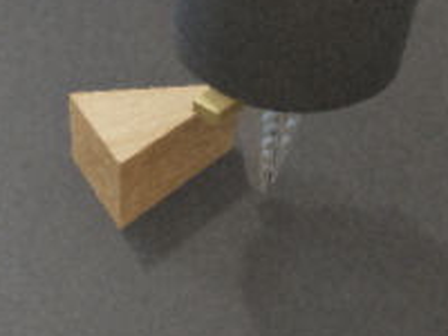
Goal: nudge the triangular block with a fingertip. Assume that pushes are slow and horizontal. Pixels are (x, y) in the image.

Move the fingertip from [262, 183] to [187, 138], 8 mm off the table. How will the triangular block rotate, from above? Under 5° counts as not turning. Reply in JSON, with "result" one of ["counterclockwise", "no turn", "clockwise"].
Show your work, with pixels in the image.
In the image, it goes mostly left.
The center of mass is at [144, 145]. Projected to the push's height, it's at [143, 162].
The push's line passes above the center of mass.
Pushing left, above the center of mass, turns it counterclockwise.
Answer: {"result": "counterclockwise"}
